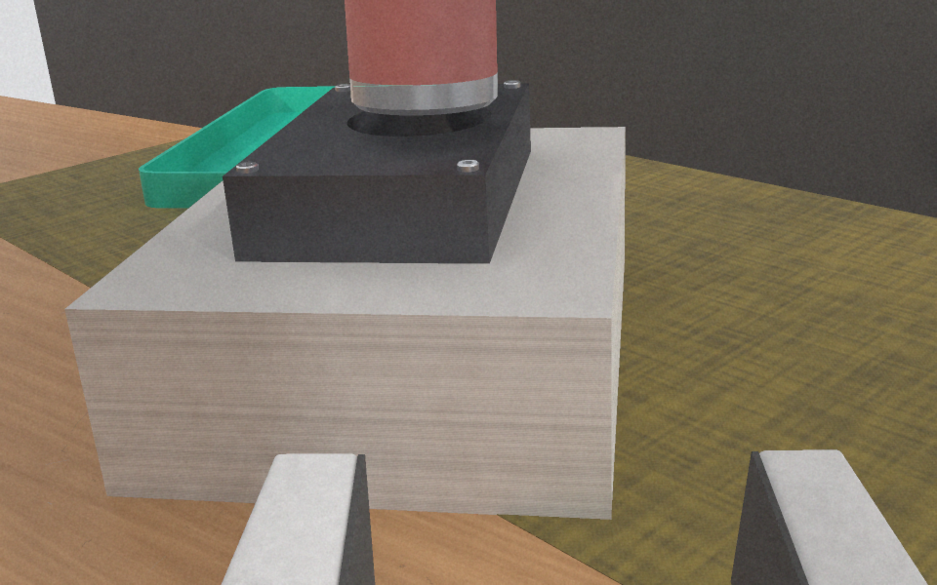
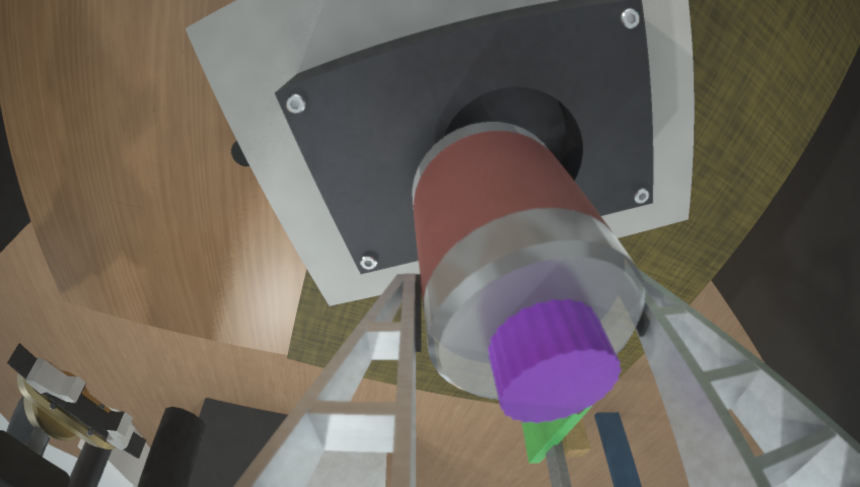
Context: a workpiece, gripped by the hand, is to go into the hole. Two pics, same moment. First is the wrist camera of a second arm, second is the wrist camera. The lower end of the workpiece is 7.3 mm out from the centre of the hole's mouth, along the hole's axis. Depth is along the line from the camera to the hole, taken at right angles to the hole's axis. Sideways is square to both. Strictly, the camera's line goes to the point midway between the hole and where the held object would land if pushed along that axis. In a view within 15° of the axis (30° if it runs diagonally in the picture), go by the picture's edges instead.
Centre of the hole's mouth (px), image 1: (419, 117)
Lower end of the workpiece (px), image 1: (424, 103)
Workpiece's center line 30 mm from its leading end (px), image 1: (420, 5)
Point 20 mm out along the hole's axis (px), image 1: (414, 56)
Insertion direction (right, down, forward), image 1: [0.05, 0.92, 0.39]
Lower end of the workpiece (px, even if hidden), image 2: (485, 189)
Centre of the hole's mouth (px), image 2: (513, 158)
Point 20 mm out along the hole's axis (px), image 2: (527, 188)
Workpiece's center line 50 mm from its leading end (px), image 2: (529, 300)
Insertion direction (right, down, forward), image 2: [-0.02, -0.59, 0.81]
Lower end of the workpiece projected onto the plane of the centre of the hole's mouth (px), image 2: (482, 178)
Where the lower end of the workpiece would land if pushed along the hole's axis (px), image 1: (426, 126)

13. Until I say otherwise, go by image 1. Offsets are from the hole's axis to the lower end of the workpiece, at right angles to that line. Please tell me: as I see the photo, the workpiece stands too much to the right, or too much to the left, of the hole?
Too much to the right

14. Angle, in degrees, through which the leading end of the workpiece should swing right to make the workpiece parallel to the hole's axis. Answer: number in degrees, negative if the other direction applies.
2

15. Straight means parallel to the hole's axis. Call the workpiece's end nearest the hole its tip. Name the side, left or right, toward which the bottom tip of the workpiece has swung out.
left

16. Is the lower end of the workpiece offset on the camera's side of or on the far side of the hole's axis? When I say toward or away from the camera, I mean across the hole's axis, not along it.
Camera's side

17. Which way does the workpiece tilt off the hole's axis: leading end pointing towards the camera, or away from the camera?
Towards

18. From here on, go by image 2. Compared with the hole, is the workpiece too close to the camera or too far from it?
Too far
